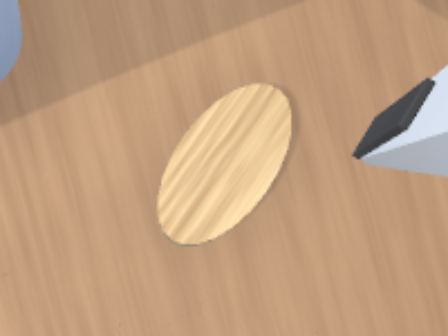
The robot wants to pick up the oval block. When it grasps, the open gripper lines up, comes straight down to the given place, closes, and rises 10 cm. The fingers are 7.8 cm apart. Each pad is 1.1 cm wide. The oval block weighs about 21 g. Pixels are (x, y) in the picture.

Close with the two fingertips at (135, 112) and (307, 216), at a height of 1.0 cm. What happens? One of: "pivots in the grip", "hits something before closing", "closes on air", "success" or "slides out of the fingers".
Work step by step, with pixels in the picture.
Way in: clear.
The fingers overlap it by 0.7 cm from their tips.
Width at the pads: 3.6 cm
Once gripped, the pads press on it head-on.
Weight: about 21 g
Center of mass: (222, 167), 0.1 cm horizontally from the middle of where it's gripped
The pads can hold that.
Answer: success
